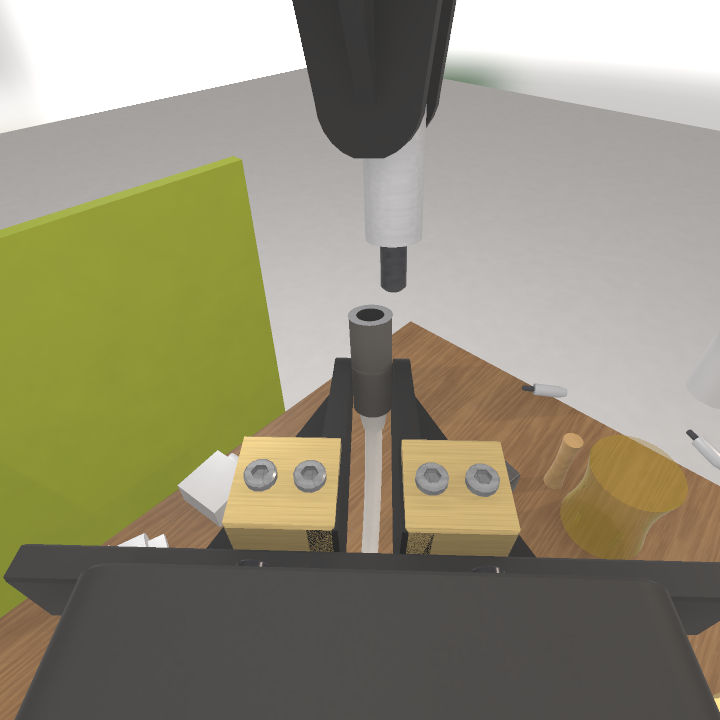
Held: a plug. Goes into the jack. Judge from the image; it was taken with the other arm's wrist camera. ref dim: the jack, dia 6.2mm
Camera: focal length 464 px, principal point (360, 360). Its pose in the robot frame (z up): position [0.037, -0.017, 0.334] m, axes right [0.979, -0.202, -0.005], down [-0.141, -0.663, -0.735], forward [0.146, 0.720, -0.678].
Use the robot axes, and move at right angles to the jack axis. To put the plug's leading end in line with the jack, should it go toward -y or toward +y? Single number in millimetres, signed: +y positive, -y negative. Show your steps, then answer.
Move to the right ≈ -5.1 mm, along [0.97, -0.23, 0.04]
Move further from the camera ≈ -1.2 mm, along [0.23, 0.96, -0.17]
y: -5.1 × -0.23 + -1.2 × 0.96 = 0.0 mm
Final answer: 0.0
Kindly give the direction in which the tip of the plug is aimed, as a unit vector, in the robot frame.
[0.00, -0.18, -0.98]
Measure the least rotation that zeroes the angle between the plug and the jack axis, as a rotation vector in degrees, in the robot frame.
[0, 0, 0]
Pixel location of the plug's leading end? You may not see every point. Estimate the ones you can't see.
(393, 288)
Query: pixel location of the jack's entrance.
(370, 314)
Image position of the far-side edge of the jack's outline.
(370, 308)
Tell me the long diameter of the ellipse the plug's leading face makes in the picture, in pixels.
18 px
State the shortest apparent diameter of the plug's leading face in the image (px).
7 px
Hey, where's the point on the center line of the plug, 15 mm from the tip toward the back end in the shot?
(393, 217)
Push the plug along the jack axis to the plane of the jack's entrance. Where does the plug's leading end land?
(393, 311)
